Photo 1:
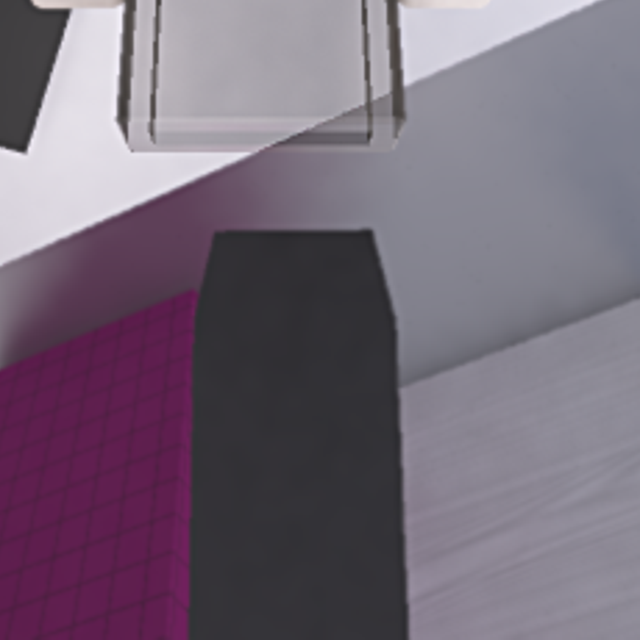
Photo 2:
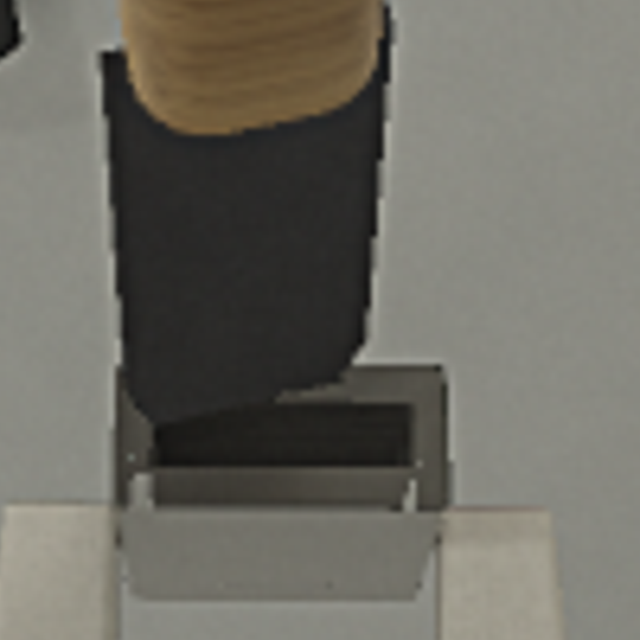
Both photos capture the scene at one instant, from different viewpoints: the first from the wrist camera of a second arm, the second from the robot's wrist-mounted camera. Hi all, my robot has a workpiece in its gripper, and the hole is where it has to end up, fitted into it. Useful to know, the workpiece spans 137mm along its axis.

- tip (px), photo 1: (292, 230)
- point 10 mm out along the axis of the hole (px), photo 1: (261, 243)
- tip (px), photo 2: (244, 397)
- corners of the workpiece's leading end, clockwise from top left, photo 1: (214, 230), (371, 229), (372, 229), (217, 231)
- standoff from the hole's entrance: 9 mm
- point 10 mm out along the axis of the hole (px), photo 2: (283, 404)
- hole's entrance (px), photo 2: (281, 433)
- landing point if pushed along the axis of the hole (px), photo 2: (244, 422)
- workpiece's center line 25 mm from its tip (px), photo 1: (296, 527)
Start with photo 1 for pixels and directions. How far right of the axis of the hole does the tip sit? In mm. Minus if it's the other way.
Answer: 3
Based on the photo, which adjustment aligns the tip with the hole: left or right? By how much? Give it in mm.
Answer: left, 3 mm
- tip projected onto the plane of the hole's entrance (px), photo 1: (291, 140)
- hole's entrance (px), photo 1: (261, 138)
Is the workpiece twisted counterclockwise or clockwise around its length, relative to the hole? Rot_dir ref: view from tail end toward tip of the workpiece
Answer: counterclockwise
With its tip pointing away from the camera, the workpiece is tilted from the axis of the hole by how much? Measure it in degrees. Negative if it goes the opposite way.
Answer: -10
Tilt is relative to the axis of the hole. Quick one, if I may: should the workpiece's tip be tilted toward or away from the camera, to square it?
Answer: Away
